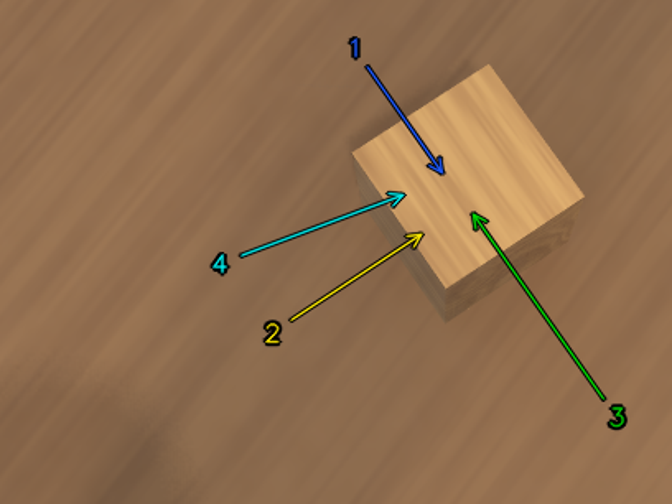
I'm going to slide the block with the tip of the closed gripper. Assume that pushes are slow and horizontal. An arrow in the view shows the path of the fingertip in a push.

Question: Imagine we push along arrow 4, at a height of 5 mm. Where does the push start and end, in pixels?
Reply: From (241, 255) to (403, 195)

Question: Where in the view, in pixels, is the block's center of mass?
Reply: (466, 199)

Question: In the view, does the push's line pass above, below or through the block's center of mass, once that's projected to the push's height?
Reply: Above it

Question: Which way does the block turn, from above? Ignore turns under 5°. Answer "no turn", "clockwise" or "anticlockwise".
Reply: clockwise
